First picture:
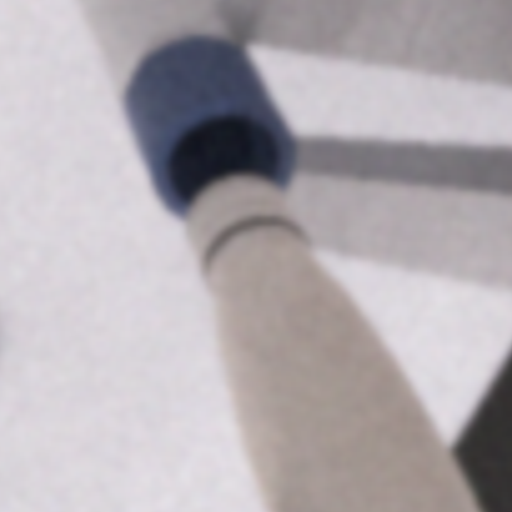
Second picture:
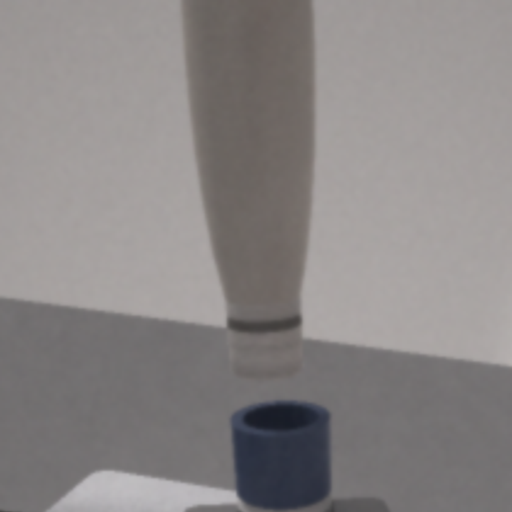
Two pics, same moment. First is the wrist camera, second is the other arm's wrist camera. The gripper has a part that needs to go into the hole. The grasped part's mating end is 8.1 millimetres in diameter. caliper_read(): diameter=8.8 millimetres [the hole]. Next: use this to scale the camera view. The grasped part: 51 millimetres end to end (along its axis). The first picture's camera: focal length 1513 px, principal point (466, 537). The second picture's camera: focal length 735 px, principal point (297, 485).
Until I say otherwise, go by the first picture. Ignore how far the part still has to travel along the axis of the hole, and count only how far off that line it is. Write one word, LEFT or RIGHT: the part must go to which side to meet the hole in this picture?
RIGHT
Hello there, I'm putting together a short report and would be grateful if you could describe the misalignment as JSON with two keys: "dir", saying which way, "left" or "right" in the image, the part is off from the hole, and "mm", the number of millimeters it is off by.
{"dir": "left", "mm": 1}
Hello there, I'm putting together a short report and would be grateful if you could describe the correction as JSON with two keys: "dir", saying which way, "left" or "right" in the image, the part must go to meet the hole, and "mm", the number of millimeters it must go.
{"dir": "right", "mm": 1}
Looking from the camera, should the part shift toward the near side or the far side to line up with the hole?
Near side
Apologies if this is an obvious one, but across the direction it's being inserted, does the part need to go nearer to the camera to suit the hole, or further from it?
nearer
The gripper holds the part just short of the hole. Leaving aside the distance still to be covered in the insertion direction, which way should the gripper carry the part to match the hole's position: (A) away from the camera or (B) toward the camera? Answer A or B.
B
